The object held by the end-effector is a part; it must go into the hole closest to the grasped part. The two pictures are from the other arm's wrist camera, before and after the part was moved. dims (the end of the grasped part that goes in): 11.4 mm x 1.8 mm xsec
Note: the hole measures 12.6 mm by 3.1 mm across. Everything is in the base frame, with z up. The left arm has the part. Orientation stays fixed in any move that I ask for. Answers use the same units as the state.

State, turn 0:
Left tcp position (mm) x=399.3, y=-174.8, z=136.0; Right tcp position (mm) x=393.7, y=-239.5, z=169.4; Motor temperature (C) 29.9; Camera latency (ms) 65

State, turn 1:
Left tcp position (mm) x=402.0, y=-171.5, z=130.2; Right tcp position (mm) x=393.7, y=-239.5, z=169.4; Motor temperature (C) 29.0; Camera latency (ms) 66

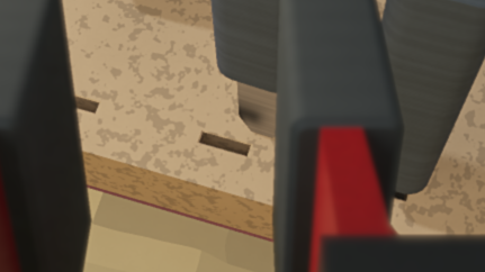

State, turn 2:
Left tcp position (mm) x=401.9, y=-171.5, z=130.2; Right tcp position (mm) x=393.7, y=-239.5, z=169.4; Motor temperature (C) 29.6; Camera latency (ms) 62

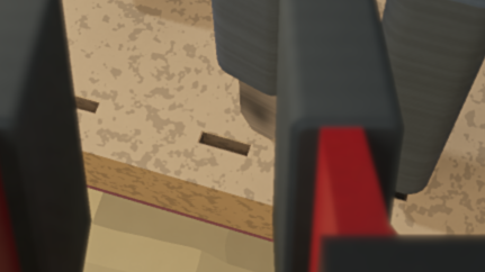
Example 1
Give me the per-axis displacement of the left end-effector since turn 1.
x=-0.1, y=0.0, z=0.0
